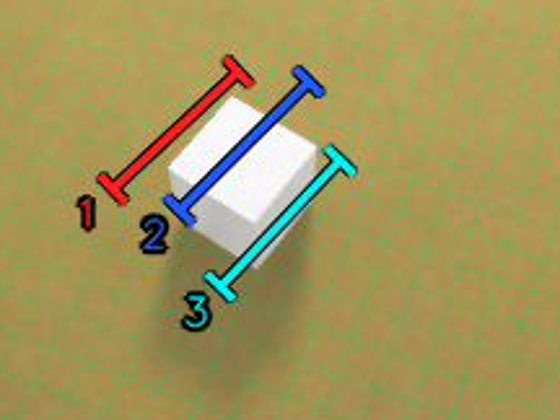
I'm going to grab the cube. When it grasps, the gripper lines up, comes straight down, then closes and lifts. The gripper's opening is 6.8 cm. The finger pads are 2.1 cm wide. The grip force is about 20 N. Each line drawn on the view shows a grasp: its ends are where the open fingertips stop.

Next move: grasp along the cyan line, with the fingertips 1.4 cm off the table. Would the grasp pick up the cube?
Yes
